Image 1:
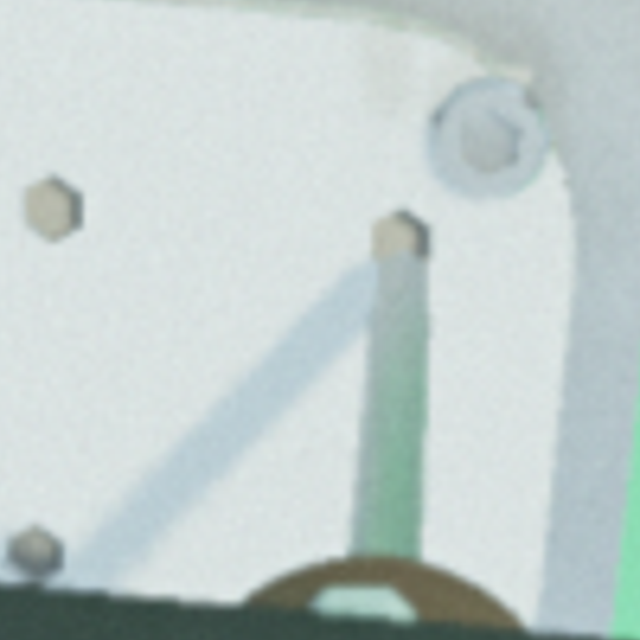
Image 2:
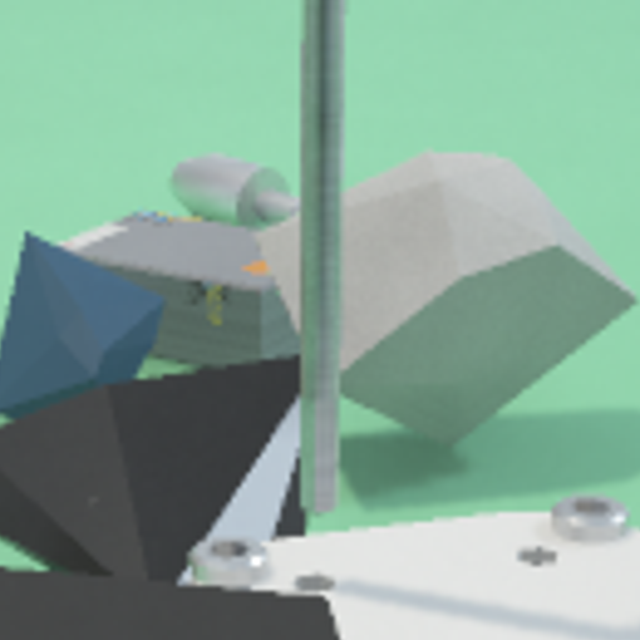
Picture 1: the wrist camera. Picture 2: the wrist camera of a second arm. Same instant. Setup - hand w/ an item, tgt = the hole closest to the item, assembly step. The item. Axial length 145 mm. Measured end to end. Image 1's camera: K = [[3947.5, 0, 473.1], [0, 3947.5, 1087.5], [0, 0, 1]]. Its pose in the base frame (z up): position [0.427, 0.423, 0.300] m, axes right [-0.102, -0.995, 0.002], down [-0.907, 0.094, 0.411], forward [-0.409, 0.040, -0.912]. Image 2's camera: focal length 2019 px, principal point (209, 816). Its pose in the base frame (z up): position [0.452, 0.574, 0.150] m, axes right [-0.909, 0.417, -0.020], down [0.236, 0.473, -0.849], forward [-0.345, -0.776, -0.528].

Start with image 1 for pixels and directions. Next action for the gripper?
It's lined up and straight, so slide it straight in.
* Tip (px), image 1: (402, 277)
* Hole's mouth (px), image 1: (401, 242)
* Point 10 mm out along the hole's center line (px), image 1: (398, 281)
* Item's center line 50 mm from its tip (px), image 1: (386, 531)
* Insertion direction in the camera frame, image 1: [0.00, -0.41, 0.91]
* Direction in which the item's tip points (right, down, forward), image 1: [0.00, -0.41, 0.91]
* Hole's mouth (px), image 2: (314, 583)
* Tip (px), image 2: (319, 507)
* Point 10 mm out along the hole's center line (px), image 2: (314, 475)
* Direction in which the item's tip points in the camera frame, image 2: [0.02, 0.85, 0.53]
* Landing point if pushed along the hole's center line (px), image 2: (318, 581)
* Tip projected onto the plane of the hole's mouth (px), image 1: (404, 250)
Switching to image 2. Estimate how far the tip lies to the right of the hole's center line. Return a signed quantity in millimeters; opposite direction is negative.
0.4
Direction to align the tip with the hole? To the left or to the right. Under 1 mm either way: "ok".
ok
